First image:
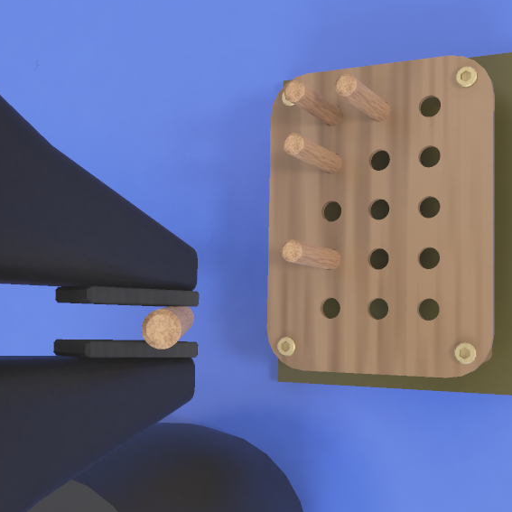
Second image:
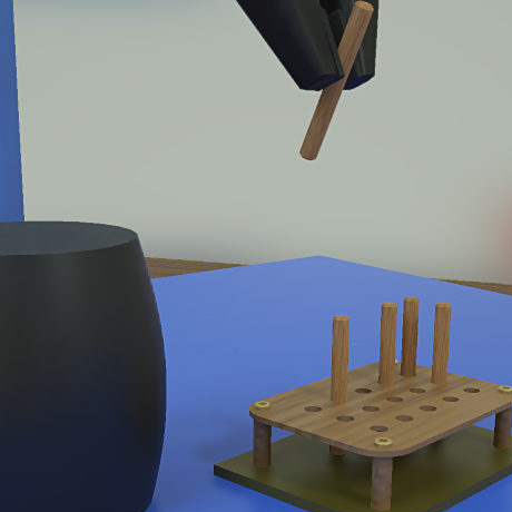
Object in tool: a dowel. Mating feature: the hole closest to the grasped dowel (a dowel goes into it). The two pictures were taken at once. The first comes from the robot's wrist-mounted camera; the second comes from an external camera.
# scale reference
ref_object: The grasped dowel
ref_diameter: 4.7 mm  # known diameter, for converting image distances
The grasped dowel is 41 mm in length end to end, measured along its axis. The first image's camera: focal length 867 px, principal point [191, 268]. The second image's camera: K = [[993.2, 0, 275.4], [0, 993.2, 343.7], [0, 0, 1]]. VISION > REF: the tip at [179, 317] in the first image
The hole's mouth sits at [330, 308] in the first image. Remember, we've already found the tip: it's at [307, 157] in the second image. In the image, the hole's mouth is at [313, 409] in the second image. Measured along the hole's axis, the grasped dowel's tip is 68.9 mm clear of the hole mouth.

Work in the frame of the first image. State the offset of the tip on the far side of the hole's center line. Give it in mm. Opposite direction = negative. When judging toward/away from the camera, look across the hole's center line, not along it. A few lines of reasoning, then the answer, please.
The first image: tip at [179, 317], hole at [330, 308]
The second image: tip at [307, 157], hole at [313, 409]
Let g be the gap along the axis, d the offset away from the first image's camera, and s the offset downward in the first image
s ≈ 3.5 mm
In the first image it looks 24.1 mm out along the axis: 0.34 g + 0.94 d - 0.02 s = 24.1
In the second image it looks 64.5 mm out along the axis: 0.95 g + 0.22 d - 0.24 s = 64.5
Solving: g = 68.6 mm, d = 0.9 mm
Answer: 0.9

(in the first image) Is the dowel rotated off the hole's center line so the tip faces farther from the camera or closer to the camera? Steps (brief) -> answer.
If it were straight, the dowel would be seen about 30° from end-on
It's seen about 4° from end-on
Its rear end leans 30 - 4 = 26° closer to the camera, so its tip points farther from the camera
Answer: Farther

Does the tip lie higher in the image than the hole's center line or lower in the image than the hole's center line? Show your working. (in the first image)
Tip at [179, 317], hole at [330, 308]
Gap along the axis ≈ 68.9 mm
Pushed straight in, it lands at [326, 323]
Its miss has a component of 15.1 px down in the image
Scale that way ≈ 4.3 px/mm
Offset = 15.1 / 4.3 = 3.5 mm
Answer: Lower
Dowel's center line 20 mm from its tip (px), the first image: [172, 322]
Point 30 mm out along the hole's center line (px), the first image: [278, 304]
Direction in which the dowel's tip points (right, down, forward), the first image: [0.04, 0.02, 1.00]
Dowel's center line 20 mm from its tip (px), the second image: [334, 85]
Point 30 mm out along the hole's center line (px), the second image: [315, 303]
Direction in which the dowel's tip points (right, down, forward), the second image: [-0.31, 0.77, 0.56]
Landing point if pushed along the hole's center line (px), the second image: [302, 411]

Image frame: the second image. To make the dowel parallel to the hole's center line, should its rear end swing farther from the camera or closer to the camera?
Farther

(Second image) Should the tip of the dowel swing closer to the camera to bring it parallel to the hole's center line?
Yes
